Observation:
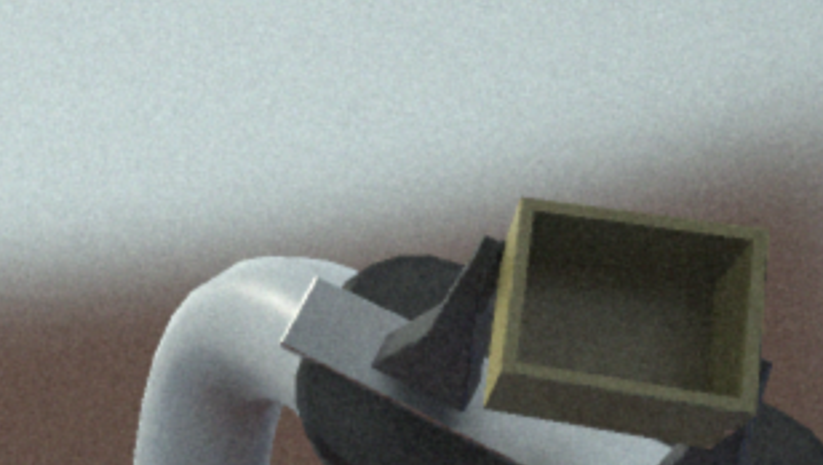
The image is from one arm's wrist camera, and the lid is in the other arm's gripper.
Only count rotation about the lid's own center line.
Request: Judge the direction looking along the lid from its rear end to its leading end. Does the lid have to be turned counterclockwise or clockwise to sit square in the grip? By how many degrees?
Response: 19° counterclockwise

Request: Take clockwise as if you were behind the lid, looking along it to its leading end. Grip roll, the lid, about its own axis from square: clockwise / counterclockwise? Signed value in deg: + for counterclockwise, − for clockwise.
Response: -19
